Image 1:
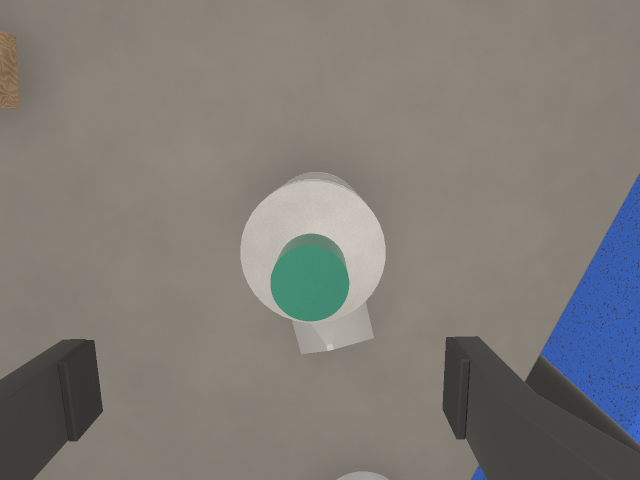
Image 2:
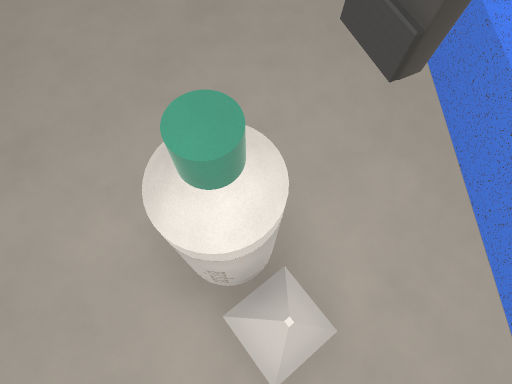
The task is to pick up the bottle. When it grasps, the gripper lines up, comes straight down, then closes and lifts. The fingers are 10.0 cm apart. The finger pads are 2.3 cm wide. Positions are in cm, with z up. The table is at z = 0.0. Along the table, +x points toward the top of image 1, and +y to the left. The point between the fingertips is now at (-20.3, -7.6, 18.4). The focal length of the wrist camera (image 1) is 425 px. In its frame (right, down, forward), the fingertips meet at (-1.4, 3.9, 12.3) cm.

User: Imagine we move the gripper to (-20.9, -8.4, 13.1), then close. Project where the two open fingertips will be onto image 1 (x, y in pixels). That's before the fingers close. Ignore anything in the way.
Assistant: (187, 324) and (427, 322)

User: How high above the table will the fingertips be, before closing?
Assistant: 13.1 cm

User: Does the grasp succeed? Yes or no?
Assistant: No
